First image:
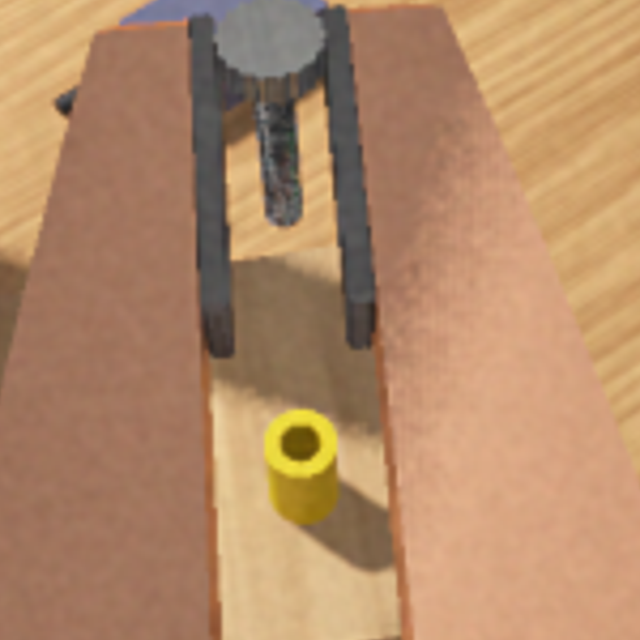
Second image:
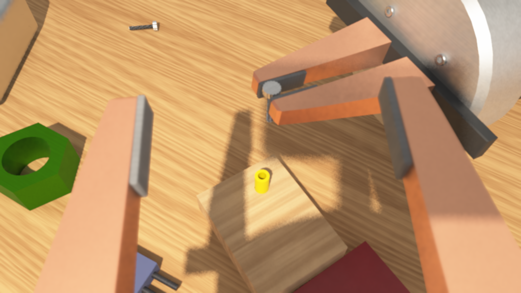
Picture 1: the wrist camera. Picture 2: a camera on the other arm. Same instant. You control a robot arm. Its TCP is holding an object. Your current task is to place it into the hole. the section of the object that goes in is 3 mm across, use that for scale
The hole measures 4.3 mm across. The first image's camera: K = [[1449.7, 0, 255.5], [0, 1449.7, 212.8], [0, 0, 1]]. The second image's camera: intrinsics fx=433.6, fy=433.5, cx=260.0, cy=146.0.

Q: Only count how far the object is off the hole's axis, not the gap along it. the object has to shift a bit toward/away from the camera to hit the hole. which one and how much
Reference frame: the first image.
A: away, 2.7 mm
